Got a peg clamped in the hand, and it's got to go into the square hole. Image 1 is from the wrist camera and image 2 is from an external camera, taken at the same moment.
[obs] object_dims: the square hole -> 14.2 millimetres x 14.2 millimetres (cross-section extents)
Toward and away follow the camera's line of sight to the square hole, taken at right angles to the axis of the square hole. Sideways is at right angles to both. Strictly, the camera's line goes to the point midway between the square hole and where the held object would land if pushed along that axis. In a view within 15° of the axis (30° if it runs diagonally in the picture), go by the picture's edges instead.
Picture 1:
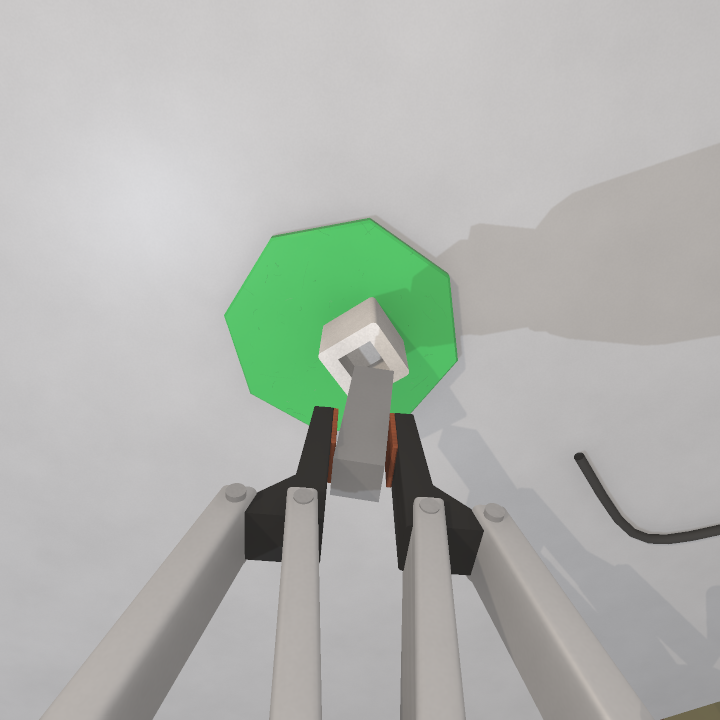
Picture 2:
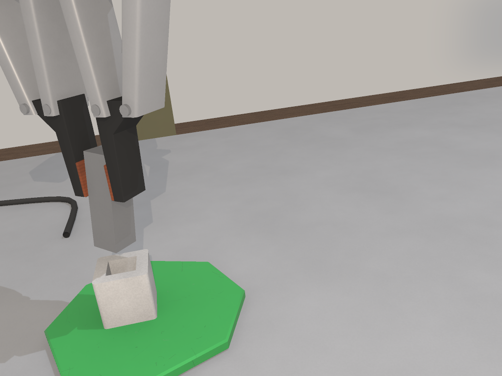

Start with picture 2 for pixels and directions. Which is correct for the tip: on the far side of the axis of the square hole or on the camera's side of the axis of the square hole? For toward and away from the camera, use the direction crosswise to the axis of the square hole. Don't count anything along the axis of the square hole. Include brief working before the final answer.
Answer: Picture 2: tip at (115, 243), square hole at (121, 265)
Picture 1: tip at (372, 384), square hole at (364, 364)
Let g be the gap along the axis, d the offset away from picture 2's camera, and s the offset to the right in picture 2
s ≈ -0.5 mm
In picture 2 it looks 11.2 mm out along the axis: 0.88 g + 0.47 d = 11.2
In picture 1 it looks 2.7 mm across the axis (right is positive): 0.66 d - 0.75 s = 2.7
Solving: g = 10.8 mm, d = 3.5 mm
Answer: Far side
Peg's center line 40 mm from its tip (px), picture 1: (359, 460)
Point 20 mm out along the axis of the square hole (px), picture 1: (364, 392)
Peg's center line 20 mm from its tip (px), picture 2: (111, 206)
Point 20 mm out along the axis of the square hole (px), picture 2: (113, 229)
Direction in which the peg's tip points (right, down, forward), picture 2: [-0.03, 0.93, 0.36]
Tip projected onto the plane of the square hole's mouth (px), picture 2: (119, 262)
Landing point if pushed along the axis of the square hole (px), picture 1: (371, 369)
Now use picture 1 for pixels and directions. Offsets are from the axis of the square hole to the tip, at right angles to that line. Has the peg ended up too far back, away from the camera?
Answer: Yes
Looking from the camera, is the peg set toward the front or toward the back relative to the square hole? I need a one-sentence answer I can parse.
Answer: It is set toward the back.
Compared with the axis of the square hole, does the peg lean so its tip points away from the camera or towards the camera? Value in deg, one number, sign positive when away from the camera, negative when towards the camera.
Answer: -3
